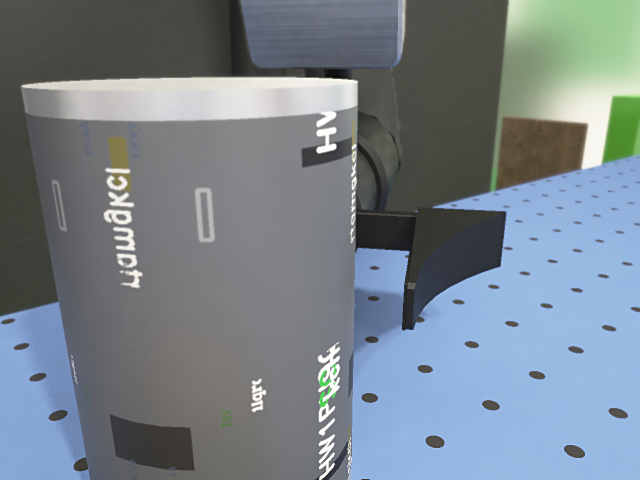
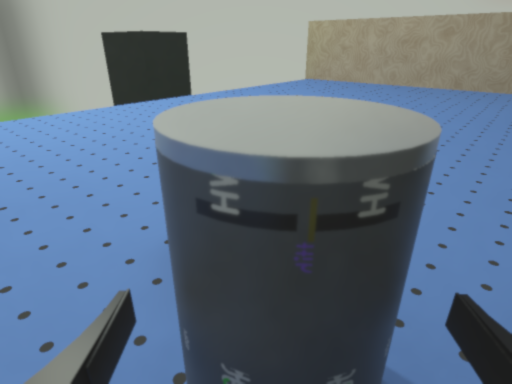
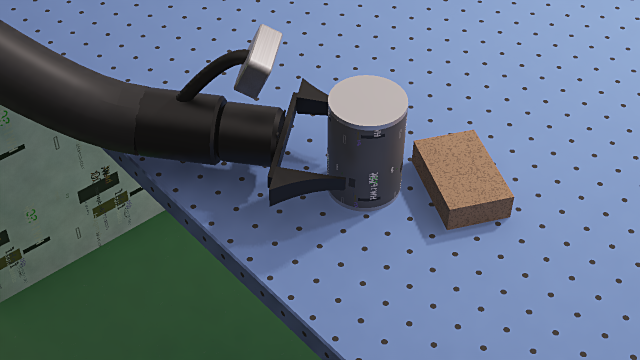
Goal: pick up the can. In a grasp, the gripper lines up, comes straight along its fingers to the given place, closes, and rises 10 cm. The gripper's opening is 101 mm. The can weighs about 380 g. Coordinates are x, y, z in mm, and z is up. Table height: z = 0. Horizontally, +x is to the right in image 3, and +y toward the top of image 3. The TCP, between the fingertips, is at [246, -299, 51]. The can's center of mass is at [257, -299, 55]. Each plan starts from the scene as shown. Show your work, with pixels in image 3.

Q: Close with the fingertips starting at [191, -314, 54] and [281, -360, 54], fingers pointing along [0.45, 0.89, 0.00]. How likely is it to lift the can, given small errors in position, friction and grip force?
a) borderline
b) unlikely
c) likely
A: Open fingertips: [296, 154] and [393, 189]
Their height above the table: 54 mm
Way in: clear.
Between the pads: nothing. They close 6 mm short of it.
Answer: b

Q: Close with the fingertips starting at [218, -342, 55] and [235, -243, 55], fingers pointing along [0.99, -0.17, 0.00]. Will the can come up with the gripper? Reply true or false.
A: Open fingertips: [324, 175] and [341, 106]
Their height above the table: 55 mm
Way in: clear.
The fingers overlap it by 6 mm from their tips.
They only catch its edge, so the first finger pushes it aside.
Answer: false

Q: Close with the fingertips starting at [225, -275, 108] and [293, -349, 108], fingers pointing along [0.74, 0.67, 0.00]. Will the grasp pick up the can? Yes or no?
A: Open fingertips: [332, 85] and [409, 138]
Their height above the table: 108 mm
Way in: clear.
The fingers overlap it by 29 mm from their tips.
Width at the pads: 70 mm
Once gripped, the pads press on it about 15° from head-on.
Weight: about 380 g
Center of mass: [365, 144]
The pads can hold that.
Answer: Yes

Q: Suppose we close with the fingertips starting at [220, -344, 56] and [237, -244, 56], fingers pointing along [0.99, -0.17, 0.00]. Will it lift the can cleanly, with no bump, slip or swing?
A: Open fingertips: [326, 175] and [343, 107]
Their height above the table: 56 mm
Way in: clear.
The fingers overlap it by 8 mm from their tips.
They meet a corner or a slope.
That's too steep for friction to hold.
Answer: No

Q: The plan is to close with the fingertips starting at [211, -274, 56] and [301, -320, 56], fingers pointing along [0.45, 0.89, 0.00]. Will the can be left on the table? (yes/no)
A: Open fingertips: [317, 126] and [412, 158]
Their height above the table: 56 mm
Way in: clear.
The fingers overlap it by 38 mm from their tips.
Width at the pads: 73 mm
Once gripped, the pads press on it head-on.
Weight: about 380 g
Center of mass: [365, 144]
The pads can hold that.
Answer: no
